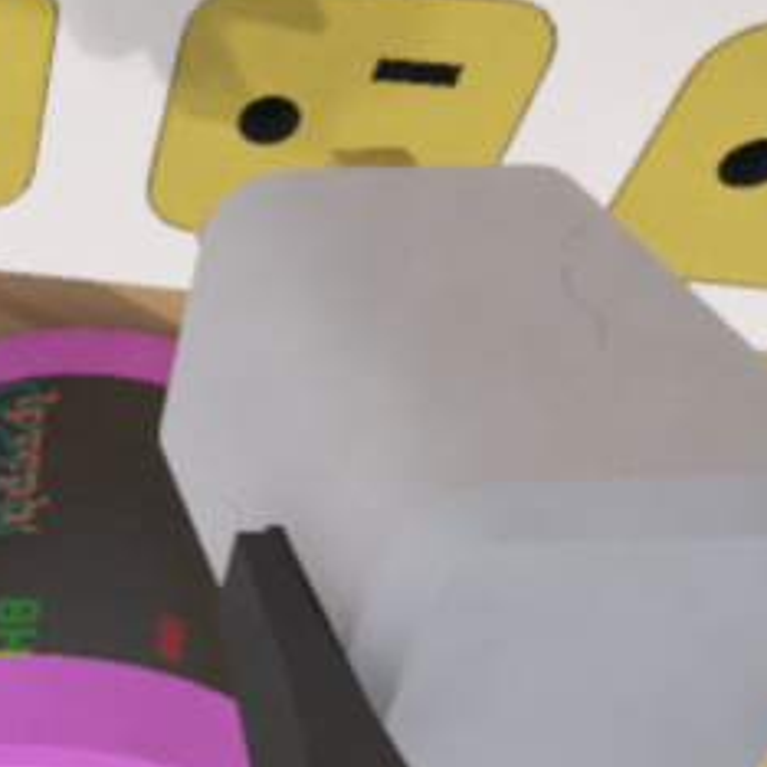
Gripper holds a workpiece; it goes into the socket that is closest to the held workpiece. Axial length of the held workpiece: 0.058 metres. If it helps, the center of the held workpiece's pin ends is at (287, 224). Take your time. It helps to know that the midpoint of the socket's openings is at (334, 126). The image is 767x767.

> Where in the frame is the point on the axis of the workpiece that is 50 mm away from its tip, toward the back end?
(540, 601)

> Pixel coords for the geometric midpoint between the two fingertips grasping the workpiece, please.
(486, 554)

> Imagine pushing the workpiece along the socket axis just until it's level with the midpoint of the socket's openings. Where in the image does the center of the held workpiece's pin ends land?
(284, 133)

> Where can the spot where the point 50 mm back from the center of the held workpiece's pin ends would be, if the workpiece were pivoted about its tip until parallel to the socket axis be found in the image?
(299, 722)

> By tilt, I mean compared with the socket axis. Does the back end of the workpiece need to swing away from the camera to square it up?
Yes

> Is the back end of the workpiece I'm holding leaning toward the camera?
Yes.

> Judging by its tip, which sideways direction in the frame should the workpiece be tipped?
Right

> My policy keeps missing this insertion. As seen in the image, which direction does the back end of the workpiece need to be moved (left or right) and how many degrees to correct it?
Left, 16.4 degrees
